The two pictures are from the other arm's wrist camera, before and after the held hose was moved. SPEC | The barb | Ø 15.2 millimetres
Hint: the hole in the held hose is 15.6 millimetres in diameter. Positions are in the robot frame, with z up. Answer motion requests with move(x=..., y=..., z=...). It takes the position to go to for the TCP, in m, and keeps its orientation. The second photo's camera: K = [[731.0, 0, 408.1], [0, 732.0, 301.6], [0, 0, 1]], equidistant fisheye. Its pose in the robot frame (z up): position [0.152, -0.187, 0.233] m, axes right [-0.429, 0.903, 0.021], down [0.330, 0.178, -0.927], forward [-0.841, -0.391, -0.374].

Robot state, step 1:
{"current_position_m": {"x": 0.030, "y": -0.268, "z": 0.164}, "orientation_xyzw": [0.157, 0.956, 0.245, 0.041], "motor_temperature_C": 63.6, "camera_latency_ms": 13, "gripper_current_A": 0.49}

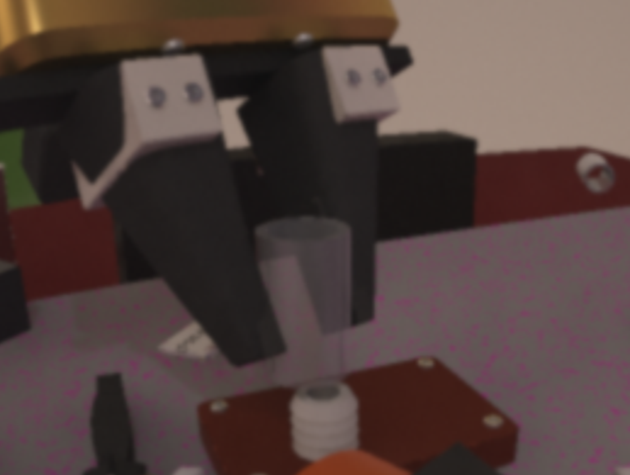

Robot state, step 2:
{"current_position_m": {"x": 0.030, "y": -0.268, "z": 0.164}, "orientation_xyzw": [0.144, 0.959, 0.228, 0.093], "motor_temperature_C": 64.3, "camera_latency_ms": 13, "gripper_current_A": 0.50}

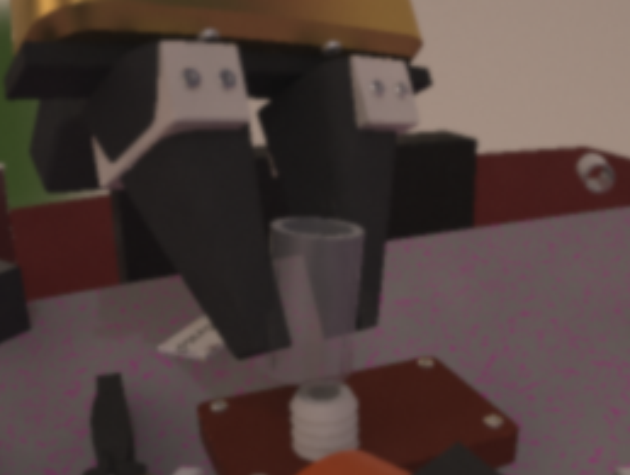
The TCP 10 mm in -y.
move(x=0.030, y=-0.278, z=0.164)

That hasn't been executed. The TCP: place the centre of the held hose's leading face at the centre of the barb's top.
move(x=0.031, y=-0.263, z=0.160)
